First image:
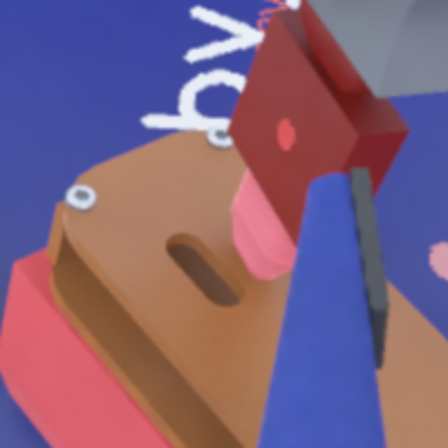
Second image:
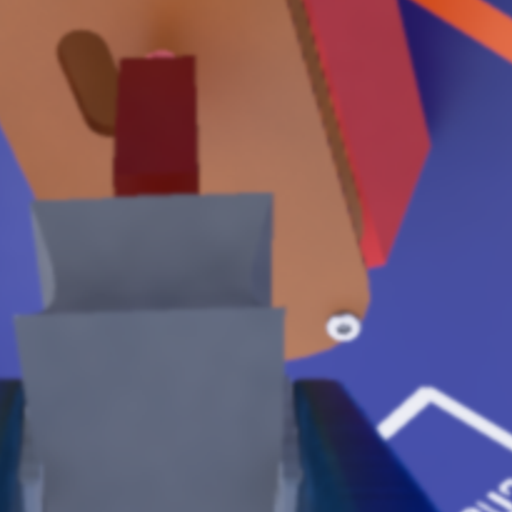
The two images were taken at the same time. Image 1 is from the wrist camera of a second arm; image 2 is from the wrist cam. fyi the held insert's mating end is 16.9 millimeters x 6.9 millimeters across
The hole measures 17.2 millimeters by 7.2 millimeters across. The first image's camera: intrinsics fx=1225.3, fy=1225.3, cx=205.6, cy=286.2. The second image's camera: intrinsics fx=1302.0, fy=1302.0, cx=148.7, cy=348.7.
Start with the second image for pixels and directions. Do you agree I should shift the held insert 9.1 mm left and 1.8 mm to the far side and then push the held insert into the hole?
Not yet. Tilt the held insert's tail end 3° left and 2° to the far side, pivoting on its tip. Turn it 16° counterclockwise, as seen from its tail end. Then make that move, and push it straight in.
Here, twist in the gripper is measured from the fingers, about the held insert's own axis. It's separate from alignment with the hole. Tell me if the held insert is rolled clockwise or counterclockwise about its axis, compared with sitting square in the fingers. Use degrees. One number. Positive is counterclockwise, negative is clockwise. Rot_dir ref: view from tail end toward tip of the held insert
3
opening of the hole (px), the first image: (204, 269)
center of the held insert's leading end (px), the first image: (253, 256)
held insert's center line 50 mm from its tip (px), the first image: (360, 24)
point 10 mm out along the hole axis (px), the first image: (219, 231)
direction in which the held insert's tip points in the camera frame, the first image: [-0.27, 0.64, 0.72]
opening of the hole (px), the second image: (96, 85)
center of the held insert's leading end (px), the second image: (163, 87)
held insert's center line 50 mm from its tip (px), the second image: (161, 324)
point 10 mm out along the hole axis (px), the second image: (88, 125)
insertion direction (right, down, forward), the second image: [0.07, -0.68, 0.73]
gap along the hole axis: 1.0 mm
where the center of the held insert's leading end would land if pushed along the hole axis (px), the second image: (163, 84)
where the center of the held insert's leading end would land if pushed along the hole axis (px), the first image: (252, 259)
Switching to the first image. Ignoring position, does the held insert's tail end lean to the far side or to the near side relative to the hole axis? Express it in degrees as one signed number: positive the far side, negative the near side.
3
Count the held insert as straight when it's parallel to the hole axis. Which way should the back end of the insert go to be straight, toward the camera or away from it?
Toward the camera, by 3°.
